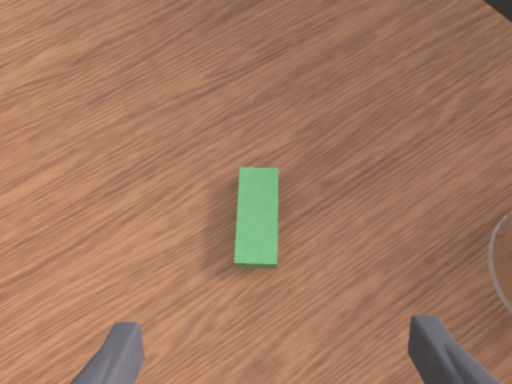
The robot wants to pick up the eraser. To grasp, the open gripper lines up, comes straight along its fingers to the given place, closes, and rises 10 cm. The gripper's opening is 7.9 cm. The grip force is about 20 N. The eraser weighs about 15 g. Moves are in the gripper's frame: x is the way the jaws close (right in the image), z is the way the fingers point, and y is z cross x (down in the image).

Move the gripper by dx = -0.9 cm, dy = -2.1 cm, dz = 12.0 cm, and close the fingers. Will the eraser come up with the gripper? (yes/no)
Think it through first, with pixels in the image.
Open fingertips: (183, 174) and (317, 170)
Their height above the table: 2.1 cm
Way in: clear.
Between the pads: nothing. They close 0.6 cm short of it.
Answer: no

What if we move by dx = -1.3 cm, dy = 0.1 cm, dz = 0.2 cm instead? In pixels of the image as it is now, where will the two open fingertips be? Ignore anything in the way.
(103, 339) and (363, 333)

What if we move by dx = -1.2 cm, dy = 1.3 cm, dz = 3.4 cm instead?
(142, 311) and (341, 306)

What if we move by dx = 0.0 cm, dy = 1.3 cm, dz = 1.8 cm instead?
(162, 338) and (385, 333)

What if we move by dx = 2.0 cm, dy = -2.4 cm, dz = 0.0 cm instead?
(202, 267) and (487, 260)

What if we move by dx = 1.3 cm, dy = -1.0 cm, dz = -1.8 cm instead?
(169, 353) and (495, 346)
